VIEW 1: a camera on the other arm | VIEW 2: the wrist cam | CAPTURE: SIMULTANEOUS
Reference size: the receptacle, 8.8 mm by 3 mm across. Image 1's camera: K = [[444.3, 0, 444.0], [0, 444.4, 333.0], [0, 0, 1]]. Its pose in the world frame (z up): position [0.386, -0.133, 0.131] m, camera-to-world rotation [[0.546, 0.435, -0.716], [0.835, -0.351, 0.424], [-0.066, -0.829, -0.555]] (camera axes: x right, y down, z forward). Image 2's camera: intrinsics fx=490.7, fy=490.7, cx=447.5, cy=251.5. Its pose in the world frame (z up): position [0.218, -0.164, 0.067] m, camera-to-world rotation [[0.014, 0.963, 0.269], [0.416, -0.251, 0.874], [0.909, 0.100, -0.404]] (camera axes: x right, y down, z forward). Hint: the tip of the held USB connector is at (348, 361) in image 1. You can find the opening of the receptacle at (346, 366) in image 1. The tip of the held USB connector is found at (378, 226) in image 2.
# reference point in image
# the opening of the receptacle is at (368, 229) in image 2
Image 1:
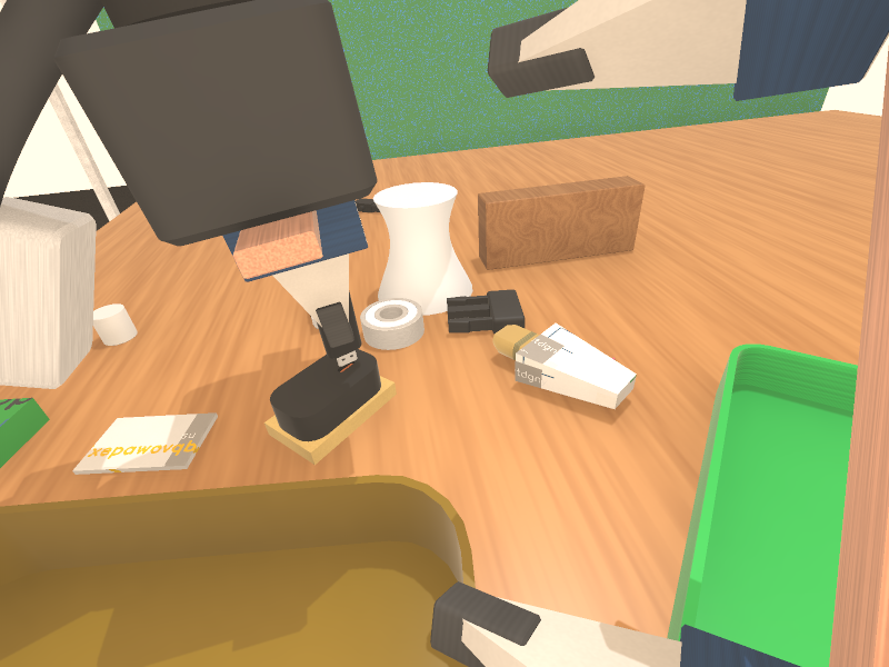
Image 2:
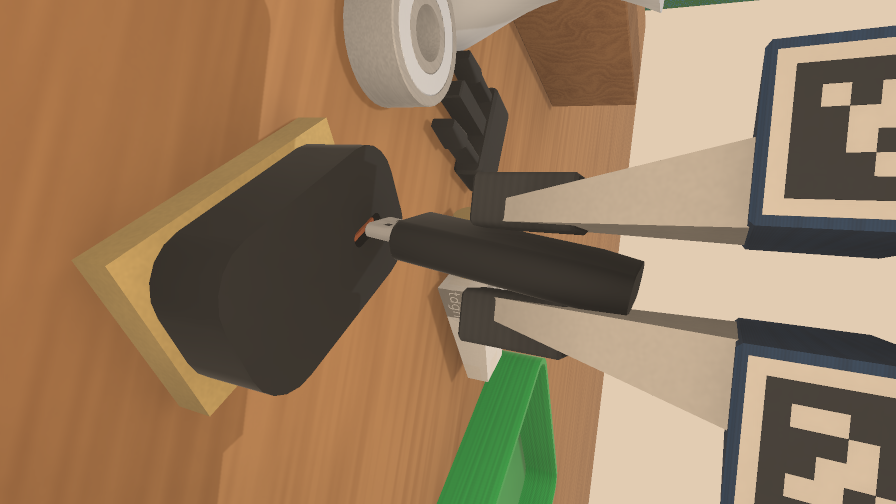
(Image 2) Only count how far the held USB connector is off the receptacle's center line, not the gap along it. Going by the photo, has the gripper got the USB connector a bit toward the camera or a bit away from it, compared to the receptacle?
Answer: A bit away from the camera, 1 mm.

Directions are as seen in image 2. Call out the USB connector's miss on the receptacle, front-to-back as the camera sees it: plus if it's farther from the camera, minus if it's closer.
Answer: +1 mm

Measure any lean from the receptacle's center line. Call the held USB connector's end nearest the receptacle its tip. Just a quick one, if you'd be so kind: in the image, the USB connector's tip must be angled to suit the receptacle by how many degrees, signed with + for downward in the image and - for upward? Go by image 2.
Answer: +7°

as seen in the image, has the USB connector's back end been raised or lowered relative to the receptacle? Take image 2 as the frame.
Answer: it's been lowered.

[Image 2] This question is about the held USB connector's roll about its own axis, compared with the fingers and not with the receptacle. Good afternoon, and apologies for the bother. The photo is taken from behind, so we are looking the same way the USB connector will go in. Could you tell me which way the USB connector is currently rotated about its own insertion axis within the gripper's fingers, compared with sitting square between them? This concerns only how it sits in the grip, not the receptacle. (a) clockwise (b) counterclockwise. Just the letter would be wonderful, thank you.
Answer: b

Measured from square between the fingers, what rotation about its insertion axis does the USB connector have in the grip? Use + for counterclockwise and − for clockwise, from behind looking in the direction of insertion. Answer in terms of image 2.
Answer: 16°

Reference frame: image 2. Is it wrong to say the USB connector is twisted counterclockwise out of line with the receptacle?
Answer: Yes

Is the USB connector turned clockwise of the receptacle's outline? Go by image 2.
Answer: Yes.

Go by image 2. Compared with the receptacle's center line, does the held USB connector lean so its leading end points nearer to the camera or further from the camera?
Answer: further

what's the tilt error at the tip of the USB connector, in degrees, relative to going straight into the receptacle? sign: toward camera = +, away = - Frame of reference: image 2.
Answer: -2°
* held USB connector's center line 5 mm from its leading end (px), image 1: (345, 353)
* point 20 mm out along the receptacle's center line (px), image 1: (336, 325)
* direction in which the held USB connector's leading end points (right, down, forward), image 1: [0.05, 0.75, 0.65]
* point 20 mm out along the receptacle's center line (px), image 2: (473, 239)
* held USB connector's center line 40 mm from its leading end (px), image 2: (607, 281)
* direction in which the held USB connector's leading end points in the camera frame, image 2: [-0.88, -0.22, 0.42]
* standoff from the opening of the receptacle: 1 mm
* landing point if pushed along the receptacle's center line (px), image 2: (371, 225)
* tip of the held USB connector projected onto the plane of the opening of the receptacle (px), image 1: (348, 364)
